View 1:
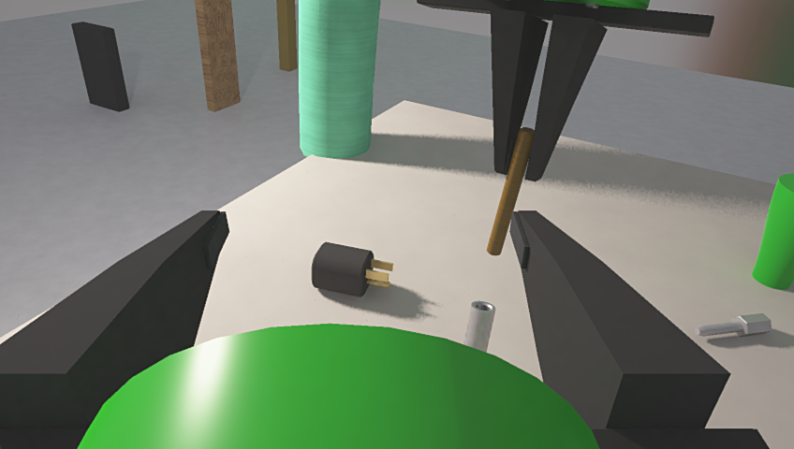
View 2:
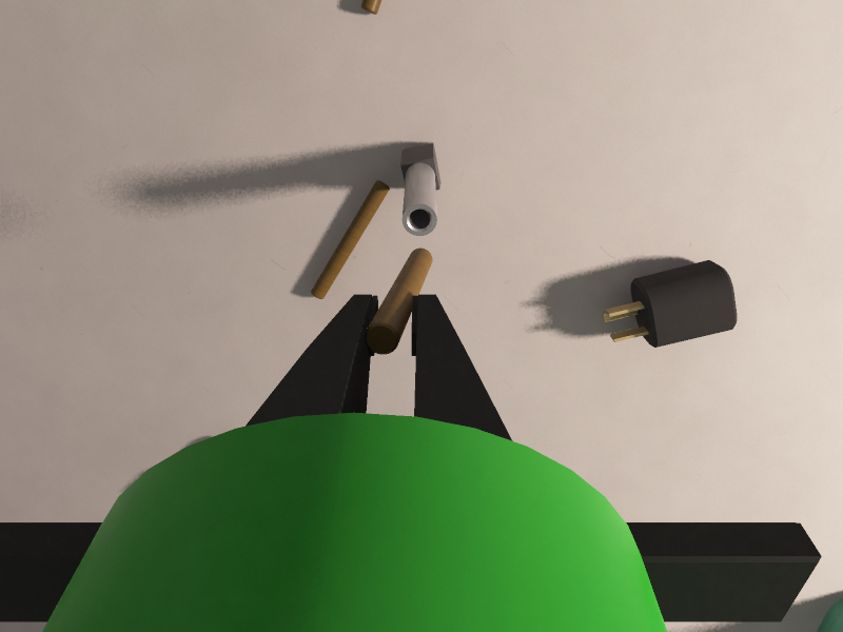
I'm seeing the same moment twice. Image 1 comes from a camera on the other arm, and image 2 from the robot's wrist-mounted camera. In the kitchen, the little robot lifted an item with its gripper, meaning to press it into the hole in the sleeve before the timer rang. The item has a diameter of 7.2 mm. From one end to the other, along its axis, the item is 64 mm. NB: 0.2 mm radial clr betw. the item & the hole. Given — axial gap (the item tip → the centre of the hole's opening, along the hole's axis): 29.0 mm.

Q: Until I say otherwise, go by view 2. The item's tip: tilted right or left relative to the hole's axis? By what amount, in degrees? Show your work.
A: Tip at (421, 259)
50 mm back along its center line: (392, 316)
If it were straight, that would be at (420, 359)
The difference has a component of 27.4 px left
At about 4.32 px/mm, that's 27.4 / 4.32 = 6.3 mm
Its tail end leans asin(6.3 / 50) = 7° that way, so its tip points right
Answer: Right, 7°
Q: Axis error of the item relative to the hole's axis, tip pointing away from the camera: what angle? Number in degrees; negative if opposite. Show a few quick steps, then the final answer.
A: Tip at (421, 259)
50 mm back along its center line: (392, 316)
If it were straight, that would be at (420, 359)
The difference has a component of 38.3 px closer to the camera
At about 3.5 px/mm, that's 38.3 / 3.5 = 10.9 mm
Its tail end leans asin(10.9 / 50) = 13° that way, so its tip points farther from the camera
Answer: +13
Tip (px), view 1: (493, 252)
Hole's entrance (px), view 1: (483, 306)
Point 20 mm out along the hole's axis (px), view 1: (491, 269)
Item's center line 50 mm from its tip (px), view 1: (520, 159)
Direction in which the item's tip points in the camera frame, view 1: [-0.14, 0.84, 0.53]
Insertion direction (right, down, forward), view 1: [-0.14, 0.94, 0.30]
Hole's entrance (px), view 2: (419, 220)
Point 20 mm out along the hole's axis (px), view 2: (419, 245)
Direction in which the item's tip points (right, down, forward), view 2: [0.12, -0.34, 0.93]
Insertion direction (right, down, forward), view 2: [0.00, -0.55, 0.84]
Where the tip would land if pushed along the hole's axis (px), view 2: (421, 220)
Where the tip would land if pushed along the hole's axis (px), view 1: (482, 306)
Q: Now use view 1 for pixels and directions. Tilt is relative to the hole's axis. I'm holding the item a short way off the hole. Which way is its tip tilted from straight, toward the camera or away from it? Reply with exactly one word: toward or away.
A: away
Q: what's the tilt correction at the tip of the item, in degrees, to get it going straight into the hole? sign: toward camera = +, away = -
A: +14°
